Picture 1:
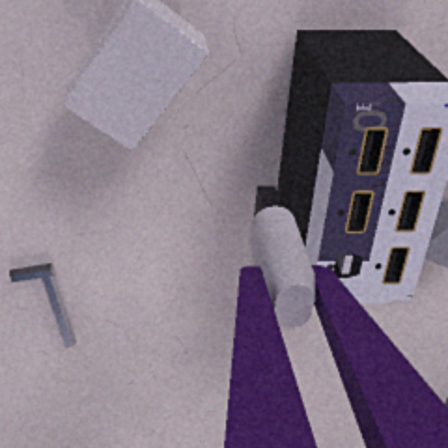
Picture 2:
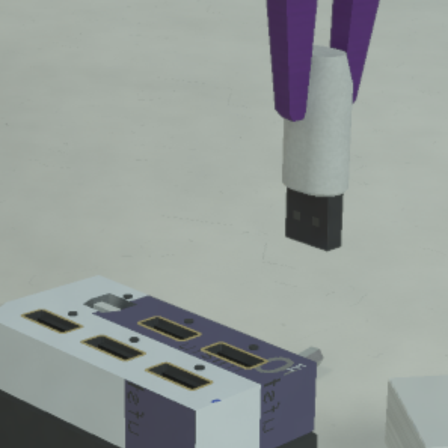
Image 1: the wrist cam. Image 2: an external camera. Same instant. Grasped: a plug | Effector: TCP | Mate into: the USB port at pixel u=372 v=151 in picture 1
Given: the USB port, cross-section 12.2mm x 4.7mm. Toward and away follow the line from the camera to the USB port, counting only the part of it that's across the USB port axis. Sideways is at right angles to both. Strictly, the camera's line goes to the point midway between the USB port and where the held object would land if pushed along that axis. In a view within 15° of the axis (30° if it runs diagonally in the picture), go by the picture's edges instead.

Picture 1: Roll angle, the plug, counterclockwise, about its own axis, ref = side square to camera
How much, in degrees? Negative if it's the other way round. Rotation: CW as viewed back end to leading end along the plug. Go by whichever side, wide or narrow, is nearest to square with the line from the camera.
-19.9

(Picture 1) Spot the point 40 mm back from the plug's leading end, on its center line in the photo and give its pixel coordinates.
(293,306)

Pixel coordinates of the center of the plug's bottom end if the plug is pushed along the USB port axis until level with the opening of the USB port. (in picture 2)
(310,305)

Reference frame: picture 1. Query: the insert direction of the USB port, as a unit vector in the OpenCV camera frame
[-0.02, -0.59, 0.81]

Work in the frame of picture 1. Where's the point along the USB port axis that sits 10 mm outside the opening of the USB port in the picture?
(383,169)

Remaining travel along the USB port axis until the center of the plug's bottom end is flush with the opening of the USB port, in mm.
14.1 mm

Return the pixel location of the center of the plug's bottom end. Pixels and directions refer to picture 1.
(263,206)

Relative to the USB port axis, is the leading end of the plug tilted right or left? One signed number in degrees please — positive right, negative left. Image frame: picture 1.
0.0

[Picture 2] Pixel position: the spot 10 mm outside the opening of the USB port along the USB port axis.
(235,307)

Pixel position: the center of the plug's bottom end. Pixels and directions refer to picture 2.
(312,242)

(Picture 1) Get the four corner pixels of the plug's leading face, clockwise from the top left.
(257,185), (275,184), (270,226), (252,227)

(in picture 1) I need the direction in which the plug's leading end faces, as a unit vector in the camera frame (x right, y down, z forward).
[-0.02, -0.59, 0.81]

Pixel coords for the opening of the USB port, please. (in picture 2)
(234,355)

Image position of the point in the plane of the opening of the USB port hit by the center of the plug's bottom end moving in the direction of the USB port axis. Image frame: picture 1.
(255,179)

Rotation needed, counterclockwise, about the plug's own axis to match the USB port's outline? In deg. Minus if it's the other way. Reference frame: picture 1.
0.0

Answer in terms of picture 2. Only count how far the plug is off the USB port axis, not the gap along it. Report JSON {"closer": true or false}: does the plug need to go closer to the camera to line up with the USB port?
{"closer": true}
